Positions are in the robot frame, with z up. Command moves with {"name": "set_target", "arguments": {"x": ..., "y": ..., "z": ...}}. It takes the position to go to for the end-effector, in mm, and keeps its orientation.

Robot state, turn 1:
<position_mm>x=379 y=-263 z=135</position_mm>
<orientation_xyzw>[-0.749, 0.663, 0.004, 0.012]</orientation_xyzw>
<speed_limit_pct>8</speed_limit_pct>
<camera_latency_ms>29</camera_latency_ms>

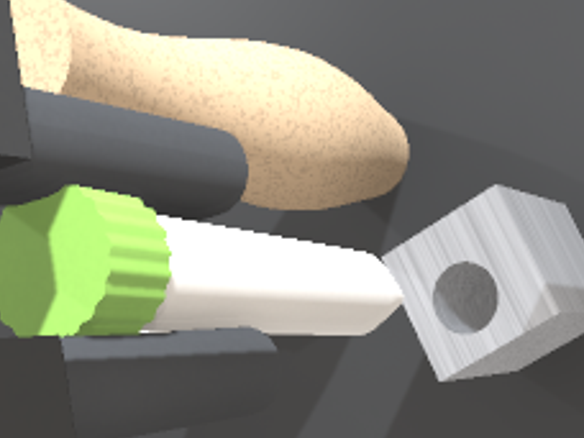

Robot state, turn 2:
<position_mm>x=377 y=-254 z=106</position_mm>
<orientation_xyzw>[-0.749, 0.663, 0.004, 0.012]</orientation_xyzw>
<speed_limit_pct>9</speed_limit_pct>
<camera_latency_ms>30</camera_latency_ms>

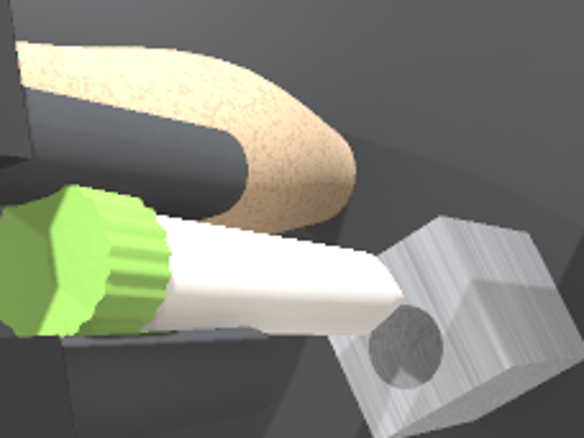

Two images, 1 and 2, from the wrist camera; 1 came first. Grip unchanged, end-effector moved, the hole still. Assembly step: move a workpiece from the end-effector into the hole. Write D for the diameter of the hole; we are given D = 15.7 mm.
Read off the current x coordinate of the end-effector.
377
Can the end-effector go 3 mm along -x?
{"name": "set_target", "arguments": {"x": 374, "y": -254, "z": 106}}
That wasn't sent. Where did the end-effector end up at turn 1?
x=379 y=-263 z=135
